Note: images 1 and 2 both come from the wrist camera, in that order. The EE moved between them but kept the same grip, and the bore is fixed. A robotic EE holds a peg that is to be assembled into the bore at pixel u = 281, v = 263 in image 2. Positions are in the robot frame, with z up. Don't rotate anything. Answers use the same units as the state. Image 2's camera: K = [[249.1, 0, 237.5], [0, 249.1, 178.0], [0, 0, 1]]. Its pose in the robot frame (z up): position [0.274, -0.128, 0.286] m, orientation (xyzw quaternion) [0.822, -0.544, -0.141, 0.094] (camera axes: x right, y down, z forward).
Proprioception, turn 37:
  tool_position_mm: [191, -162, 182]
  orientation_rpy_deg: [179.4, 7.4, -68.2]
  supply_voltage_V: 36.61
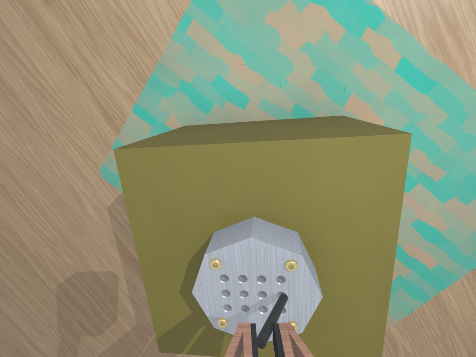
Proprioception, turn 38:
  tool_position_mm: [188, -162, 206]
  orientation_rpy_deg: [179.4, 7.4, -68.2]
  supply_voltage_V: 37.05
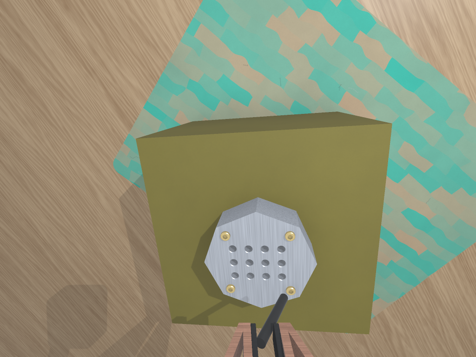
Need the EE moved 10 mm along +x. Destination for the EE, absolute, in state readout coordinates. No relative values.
[198, -162, 206]

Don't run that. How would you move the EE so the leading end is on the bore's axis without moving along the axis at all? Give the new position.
[186, -163, 206]

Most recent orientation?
[179.4, 7.4, -68.2]

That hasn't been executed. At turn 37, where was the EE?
[191, -162, 182]
